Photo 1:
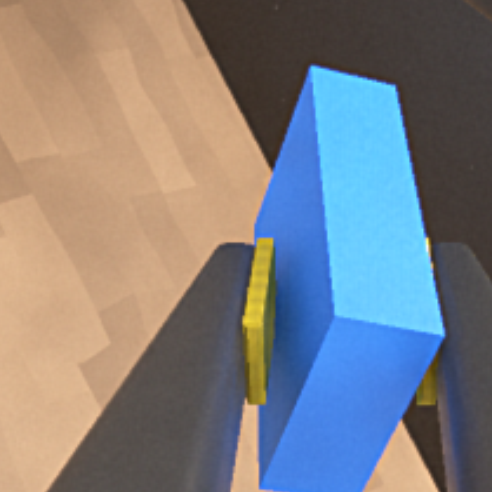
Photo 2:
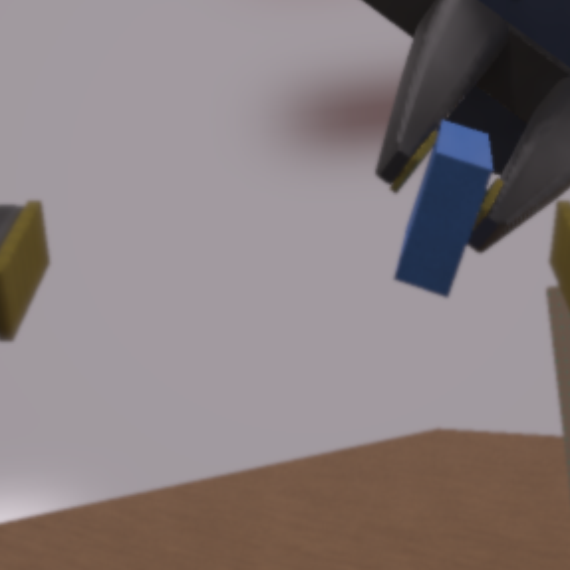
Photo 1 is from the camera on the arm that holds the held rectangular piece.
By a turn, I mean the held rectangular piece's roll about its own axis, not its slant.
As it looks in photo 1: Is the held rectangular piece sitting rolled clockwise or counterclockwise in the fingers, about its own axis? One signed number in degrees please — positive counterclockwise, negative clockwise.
-19
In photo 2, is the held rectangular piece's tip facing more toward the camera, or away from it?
toward
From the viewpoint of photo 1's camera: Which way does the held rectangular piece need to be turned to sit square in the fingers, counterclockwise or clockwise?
counterclockwise
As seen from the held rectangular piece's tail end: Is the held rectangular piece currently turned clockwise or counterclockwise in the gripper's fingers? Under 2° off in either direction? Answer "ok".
clockwise
